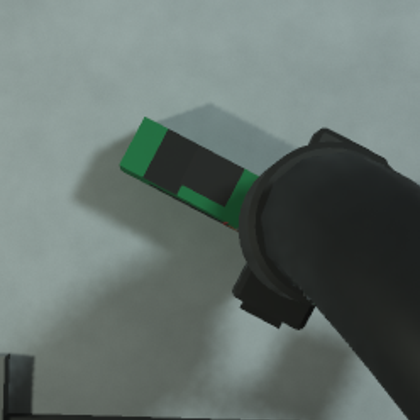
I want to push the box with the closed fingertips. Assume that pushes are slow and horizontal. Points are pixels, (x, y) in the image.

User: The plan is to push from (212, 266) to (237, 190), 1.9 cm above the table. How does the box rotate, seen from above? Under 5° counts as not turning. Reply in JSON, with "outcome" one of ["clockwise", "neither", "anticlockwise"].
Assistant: {"outcome": "anticlockwise"}
